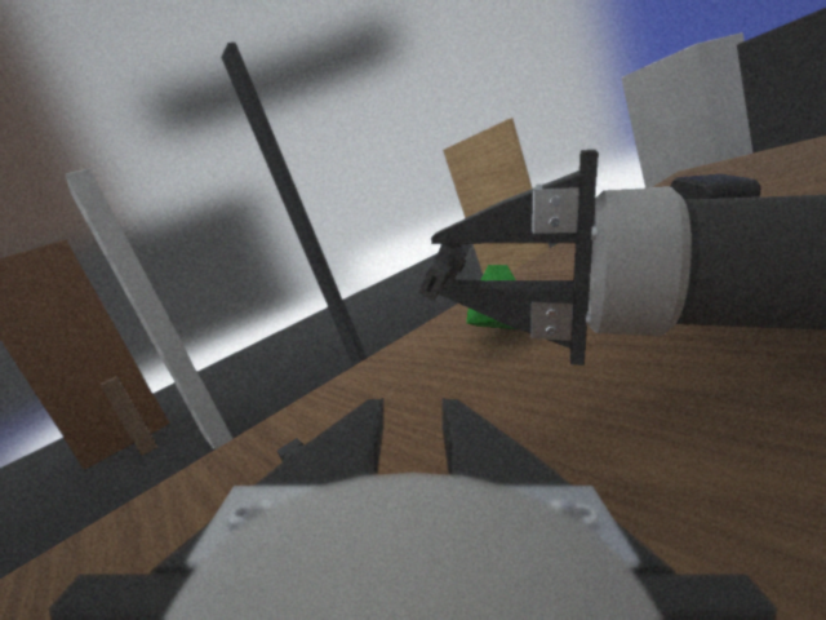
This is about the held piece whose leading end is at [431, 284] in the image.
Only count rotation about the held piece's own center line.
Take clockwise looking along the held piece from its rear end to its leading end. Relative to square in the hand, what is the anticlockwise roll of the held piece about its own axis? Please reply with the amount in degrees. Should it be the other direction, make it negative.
28
